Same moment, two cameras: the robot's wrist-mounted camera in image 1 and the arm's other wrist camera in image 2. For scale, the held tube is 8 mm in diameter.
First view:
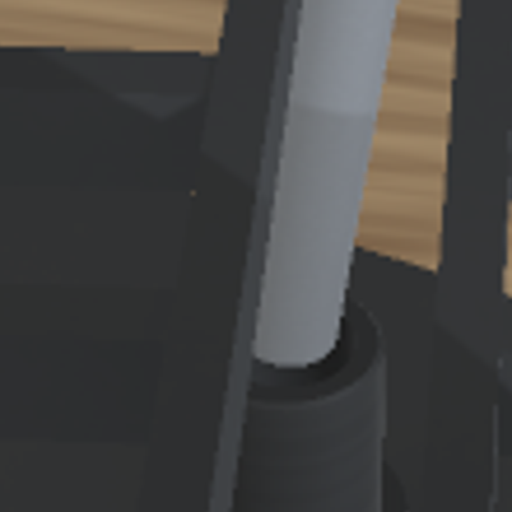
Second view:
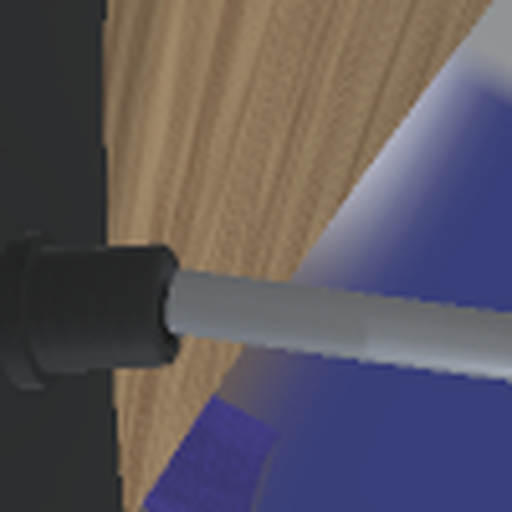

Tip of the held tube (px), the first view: (286, 328)
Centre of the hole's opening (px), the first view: (288, 342)
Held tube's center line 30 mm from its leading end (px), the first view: (338, 27)
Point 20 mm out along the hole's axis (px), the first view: (288, 128)
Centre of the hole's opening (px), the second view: (169, 305)
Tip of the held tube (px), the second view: (176, 300)
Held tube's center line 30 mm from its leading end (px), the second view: (410, 333)
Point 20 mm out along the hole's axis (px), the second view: (325, 299)
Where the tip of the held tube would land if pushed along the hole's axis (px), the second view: (170, 301)
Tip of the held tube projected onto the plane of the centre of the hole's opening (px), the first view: (286, 337)
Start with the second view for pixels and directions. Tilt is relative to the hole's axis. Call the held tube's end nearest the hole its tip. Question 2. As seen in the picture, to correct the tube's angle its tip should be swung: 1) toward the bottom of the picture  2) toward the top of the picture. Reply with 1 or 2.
1
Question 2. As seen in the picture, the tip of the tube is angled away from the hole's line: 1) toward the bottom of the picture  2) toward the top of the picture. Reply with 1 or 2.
2
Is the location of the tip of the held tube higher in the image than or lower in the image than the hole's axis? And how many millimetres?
Higher, 1 mm
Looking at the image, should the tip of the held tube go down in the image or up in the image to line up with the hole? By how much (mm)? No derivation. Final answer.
Down, 1 mm
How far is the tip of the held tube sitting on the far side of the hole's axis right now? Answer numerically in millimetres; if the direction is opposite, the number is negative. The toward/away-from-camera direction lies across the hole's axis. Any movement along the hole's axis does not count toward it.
0
